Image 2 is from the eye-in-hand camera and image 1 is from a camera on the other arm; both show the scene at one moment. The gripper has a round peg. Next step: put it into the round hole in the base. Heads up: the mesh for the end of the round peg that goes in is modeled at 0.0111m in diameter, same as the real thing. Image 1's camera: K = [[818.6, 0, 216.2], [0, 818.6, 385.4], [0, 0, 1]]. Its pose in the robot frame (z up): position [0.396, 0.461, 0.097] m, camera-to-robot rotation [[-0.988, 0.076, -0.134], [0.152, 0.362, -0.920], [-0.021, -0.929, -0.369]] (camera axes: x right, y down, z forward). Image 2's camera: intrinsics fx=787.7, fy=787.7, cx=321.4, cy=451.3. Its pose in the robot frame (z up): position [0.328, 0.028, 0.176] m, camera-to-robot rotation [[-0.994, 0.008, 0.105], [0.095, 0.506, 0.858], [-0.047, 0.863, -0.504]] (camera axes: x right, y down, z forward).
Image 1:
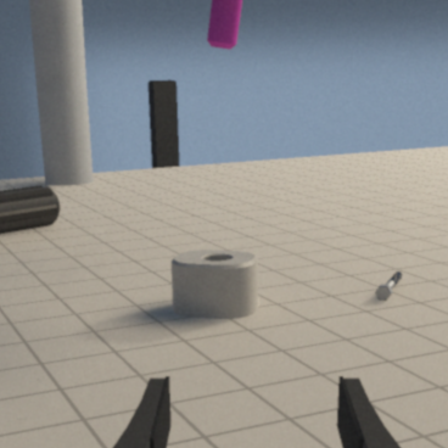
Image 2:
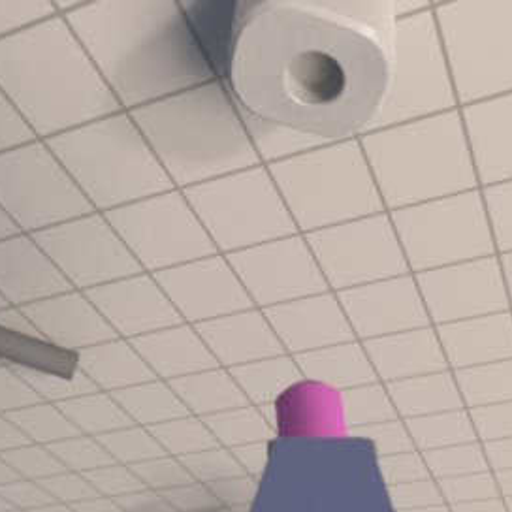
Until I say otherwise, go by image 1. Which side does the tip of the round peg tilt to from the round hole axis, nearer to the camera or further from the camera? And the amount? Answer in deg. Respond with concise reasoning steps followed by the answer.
If it were straight, the round peg would be seen about 91° from end-on
It's seen about 90° from end-on
Its back end leans 91 - 90 = 1° nearer to the camera, so its tip points further from the camera
So: 1 degree further
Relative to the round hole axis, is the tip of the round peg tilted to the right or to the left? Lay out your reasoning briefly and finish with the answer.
Tip at (220, 48)
10 mm back along its center line: (224, 19)
If it were straight, that would be at (220, 18)
The difference has a component of 4.2 px to the right
At about 2.71 px/mm, that's 4.2 / 2.71 = 1.5 mm
Its back end leans asin(1.5 / 10) = 9° that way, so its tip points to the left
So: Left
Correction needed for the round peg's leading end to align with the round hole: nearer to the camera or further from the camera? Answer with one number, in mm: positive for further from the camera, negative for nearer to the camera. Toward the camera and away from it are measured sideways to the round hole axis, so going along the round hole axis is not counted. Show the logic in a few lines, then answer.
Image 1: tip at (220, 48), round hole at (217, 257)
Image 2: tip at (307, 392), round hole at (314, 80)
Let g be the gap along the axis, d the offset away from image 1's camera, and s the offset to the right in image 1
s ≈ 3.1 mm
In image 1 it looks 77.2 mm out along the axis: 0.98 g + 0.22 d = 77.2
In image 2 it looks 46.8 mm out along the axis: 0.57 g - 0.82 d - 0.02 s = 46.8
Solving: g = 79.2 mm, d = -2.1 mm
So: +2.1
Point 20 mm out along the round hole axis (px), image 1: (216, 208)
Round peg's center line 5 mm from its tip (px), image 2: (310, 417)
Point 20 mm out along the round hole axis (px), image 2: (308, 142)
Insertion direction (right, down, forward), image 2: [0.05, -0.86, 0.50]
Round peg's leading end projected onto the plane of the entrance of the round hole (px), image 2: (327, 90)
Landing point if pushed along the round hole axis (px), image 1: (224, 258)
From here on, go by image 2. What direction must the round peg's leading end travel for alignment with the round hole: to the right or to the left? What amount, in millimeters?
3.1 mm left
